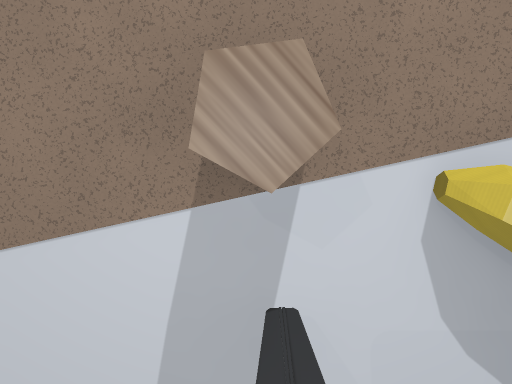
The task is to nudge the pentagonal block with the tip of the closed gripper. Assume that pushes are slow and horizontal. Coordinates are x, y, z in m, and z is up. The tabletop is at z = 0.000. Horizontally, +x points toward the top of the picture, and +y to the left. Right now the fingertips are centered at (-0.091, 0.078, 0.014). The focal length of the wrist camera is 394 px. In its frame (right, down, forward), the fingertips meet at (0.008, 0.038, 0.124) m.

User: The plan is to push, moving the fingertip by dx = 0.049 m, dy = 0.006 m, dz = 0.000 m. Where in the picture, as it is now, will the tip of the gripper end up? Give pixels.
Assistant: (263, 156)

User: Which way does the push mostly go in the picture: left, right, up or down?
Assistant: up

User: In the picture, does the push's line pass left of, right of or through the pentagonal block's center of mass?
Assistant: Through it

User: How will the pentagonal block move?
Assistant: It slides along with almost no turn.

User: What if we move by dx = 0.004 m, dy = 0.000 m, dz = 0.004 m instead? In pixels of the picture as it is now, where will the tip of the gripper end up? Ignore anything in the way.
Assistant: (282, 304)

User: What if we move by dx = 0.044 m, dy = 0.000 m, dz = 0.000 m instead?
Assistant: (283, 173)
